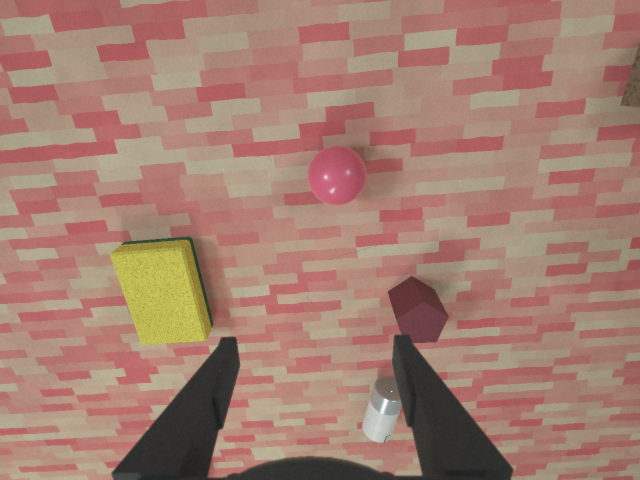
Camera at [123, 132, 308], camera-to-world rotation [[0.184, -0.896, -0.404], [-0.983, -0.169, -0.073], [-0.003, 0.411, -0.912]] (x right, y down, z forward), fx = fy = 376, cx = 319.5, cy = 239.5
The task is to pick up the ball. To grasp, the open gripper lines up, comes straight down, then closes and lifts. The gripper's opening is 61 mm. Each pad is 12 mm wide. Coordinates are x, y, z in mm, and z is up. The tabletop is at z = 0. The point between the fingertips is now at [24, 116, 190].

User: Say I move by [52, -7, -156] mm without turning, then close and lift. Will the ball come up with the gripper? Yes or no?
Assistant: No
